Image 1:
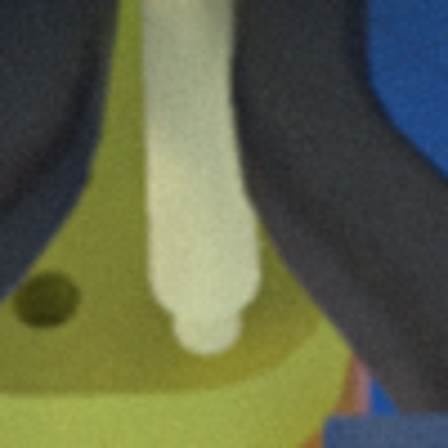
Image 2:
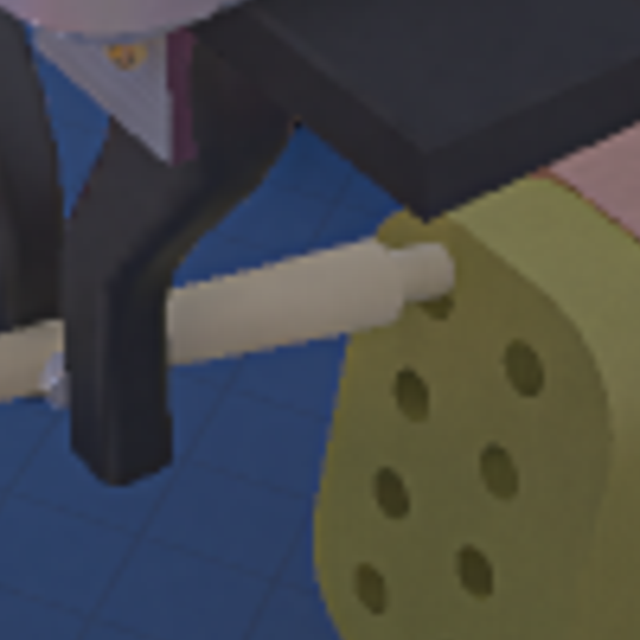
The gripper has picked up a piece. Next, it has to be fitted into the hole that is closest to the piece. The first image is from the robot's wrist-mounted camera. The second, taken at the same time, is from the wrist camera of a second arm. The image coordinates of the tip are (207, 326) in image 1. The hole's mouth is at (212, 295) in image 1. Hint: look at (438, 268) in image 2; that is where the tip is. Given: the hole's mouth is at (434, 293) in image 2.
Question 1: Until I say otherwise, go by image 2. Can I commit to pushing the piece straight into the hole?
Not yet. Swing the piece's tail end 2° down in the image and 3° closer to the camera, pivoting on its tip. Shift the piece 1.9 mm down in the image and 2.1 mm farther from the camera. Then slide it straight in.
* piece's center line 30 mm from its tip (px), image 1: (193, 59)
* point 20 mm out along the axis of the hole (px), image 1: (185, 126)
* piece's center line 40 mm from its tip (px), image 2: (35, 359)
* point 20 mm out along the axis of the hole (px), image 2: (248, 345)
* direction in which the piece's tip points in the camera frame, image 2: [0.88, -0.15, 0.44]
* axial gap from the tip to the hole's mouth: 0.3 mm
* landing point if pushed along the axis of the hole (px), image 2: (441, 267)
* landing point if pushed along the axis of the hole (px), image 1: (208, 328)
